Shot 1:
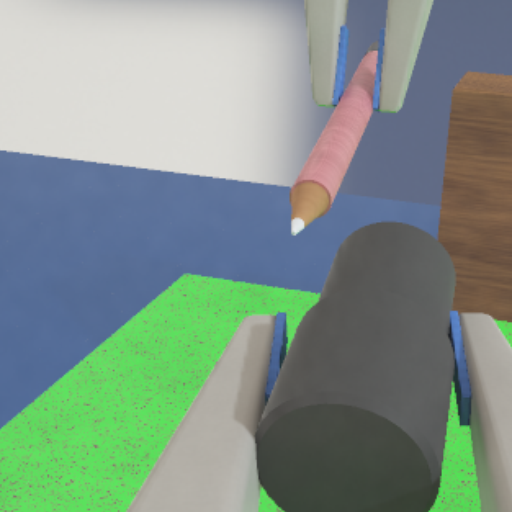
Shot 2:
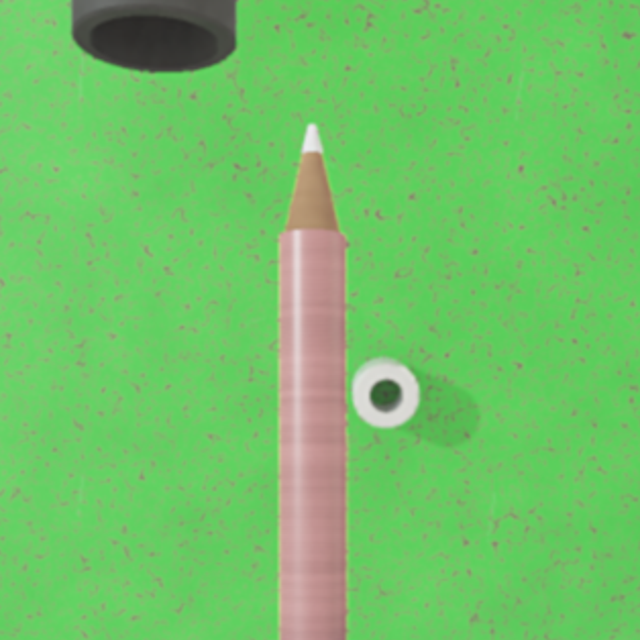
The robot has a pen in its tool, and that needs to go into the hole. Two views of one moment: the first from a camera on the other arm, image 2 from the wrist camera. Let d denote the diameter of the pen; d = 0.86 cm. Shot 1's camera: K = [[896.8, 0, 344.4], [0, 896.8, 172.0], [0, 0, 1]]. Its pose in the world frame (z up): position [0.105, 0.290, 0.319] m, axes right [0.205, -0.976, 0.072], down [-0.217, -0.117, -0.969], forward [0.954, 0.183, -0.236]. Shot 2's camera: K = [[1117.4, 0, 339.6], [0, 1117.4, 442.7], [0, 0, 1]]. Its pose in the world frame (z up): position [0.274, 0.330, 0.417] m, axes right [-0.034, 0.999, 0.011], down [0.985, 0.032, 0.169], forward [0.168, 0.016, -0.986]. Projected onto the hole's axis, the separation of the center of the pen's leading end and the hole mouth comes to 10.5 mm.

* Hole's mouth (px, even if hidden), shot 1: (394, 274)
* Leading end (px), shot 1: (293, 233)
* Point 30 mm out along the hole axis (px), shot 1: (414, 194)
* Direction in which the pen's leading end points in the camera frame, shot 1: [-0.18, 0.41, -0.89]
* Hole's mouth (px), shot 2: (154, 43)
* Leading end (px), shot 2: (312, 126)
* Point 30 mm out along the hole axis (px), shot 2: (153, 276)
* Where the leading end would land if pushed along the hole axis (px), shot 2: (312, 45)
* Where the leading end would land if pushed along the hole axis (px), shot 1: (279, 262)
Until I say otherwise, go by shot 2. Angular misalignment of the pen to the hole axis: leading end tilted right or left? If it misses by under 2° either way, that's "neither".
neither
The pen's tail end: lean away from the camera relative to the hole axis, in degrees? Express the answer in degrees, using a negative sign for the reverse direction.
1
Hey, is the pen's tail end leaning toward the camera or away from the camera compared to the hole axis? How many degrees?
Away, 1°
